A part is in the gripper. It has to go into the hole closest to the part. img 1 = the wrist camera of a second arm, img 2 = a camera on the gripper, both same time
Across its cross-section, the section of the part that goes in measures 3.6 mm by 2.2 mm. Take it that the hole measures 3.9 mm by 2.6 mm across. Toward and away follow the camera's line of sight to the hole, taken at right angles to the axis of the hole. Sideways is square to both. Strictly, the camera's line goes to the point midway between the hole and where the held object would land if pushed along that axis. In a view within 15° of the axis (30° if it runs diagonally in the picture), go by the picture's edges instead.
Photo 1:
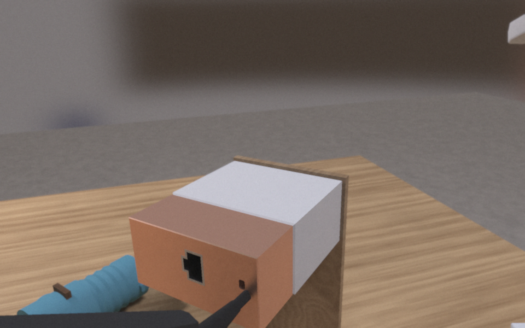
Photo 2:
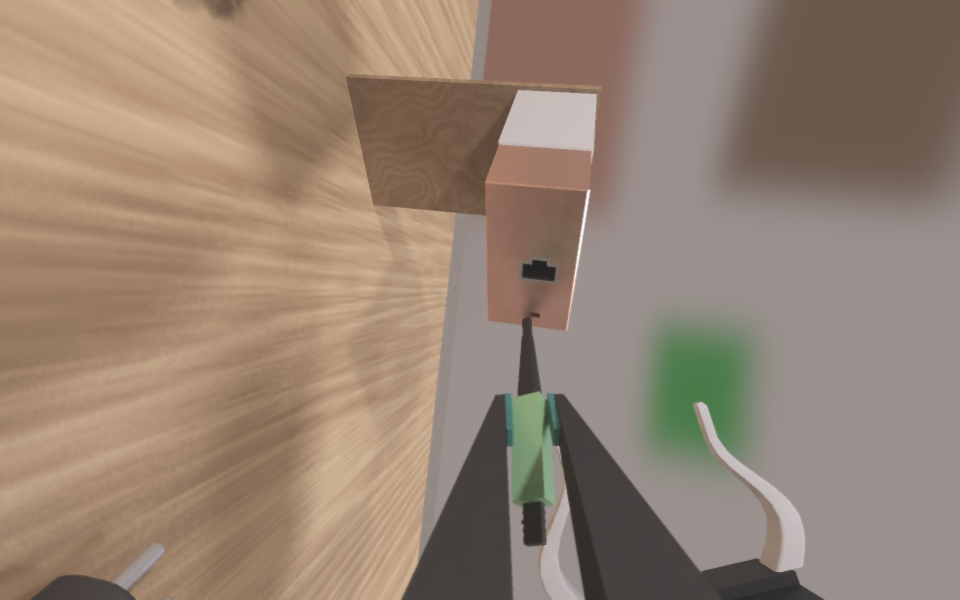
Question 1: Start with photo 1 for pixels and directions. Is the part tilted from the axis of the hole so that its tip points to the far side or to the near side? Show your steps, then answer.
If it were straight, the part would be seen about 49° from end-on
It's seen about 38° from end-on
Its back end leans 49 - 38 = 11° to the near side, so its tip points to the far side
Final answer: far side

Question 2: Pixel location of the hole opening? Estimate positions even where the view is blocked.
[241, 284]

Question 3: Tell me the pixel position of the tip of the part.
[247, 294]

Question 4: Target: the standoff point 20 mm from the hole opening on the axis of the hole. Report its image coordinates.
[206, 318]

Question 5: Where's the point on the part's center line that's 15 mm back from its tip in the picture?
[225, 315]

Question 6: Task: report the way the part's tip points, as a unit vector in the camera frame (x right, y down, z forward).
[0.43, -0.16, 0.89]

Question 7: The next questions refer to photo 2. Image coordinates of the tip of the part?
[526, 319]

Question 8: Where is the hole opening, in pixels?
[535, 315]

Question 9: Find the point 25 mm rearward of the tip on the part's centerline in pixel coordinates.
[528, 374]

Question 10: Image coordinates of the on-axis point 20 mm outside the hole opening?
[528, 354]

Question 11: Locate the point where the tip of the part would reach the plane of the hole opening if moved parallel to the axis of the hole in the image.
[526, 318]

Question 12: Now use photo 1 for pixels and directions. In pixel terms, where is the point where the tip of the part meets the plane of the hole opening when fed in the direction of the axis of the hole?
[247, 294]
